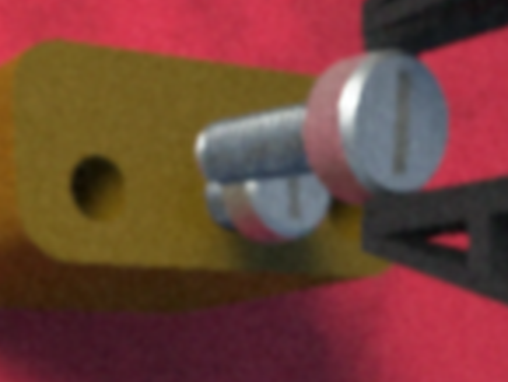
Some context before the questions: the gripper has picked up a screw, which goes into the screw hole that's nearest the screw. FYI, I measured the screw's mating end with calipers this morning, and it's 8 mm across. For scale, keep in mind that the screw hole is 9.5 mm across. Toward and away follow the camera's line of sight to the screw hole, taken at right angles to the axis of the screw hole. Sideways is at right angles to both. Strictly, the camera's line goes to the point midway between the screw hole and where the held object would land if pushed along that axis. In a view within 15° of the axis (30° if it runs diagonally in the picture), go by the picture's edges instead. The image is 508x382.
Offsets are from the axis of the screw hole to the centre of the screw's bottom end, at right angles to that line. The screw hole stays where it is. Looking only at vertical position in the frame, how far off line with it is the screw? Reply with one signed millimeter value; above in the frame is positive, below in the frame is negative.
-1.2 mm

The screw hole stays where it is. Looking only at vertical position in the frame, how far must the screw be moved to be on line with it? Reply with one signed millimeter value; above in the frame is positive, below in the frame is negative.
+1.2 mm

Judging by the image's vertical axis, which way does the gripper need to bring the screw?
Up

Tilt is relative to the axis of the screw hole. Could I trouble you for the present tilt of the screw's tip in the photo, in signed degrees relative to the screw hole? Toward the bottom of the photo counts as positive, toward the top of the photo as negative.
-7.8°

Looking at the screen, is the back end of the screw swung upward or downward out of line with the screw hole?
downward

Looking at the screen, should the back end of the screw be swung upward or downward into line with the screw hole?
upward

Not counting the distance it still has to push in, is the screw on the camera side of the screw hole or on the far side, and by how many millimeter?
On the far side, 2.5 mm.

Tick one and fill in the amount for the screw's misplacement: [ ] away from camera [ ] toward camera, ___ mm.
Away from camera, 2.5 mm

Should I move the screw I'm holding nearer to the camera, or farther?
I should move it nearer.
